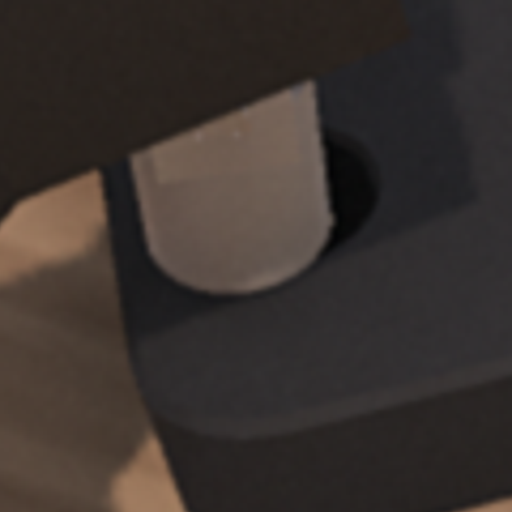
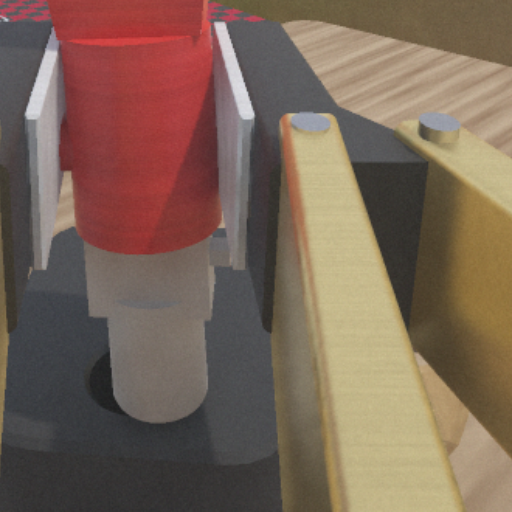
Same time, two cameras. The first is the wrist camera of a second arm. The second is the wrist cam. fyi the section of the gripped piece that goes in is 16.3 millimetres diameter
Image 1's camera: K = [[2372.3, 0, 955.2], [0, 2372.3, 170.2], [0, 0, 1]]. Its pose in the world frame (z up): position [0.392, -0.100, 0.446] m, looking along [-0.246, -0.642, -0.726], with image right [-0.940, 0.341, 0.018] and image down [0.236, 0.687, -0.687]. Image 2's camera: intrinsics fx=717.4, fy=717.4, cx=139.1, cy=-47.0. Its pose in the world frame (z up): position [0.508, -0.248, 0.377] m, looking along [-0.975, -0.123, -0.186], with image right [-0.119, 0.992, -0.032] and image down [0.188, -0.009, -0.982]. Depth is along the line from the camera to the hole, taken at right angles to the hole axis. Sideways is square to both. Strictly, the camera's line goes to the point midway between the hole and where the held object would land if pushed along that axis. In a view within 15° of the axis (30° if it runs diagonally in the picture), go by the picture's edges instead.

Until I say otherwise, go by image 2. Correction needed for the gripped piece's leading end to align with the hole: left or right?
left
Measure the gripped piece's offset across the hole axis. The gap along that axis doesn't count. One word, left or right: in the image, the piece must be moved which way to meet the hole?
left
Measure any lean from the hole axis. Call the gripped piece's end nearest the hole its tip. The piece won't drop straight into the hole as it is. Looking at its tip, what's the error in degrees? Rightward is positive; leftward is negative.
+2°
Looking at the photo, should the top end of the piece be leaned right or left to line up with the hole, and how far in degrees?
Right, 2°
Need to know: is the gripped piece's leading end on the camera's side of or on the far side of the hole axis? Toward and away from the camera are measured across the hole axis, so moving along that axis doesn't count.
camera's side
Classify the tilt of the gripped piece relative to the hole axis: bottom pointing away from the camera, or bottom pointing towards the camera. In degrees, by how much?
towards, 5°
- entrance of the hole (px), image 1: x=281, y=194
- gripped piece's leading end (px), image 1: x=240, y=233
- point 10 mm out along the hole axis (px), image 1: x=260, y=120
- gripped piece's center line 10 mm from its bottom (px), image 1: x=227, y=154
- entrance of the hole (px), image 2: x=136, y=373
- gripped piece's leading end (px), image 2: x=160, y=389
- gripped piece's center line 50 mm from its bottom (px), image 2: x=140, y=106
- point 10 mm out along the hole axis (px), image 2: x=134, y=323
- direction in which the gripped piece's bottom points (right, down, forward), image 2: [0.07, 0.99, 0.09]
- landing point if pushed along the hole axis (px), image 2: x=160, y=393
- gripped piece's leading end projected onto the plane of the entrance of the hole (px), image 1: x=242, y=240
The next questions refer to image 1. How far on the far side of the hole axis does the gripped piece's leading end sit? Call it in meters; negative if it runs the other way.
-0.0045
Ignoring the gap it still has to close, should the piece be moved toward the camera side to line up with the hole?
No
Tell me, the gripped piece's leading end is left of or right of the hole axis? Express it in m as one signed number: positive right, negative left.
-0.0045
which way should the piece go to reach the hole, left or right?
right
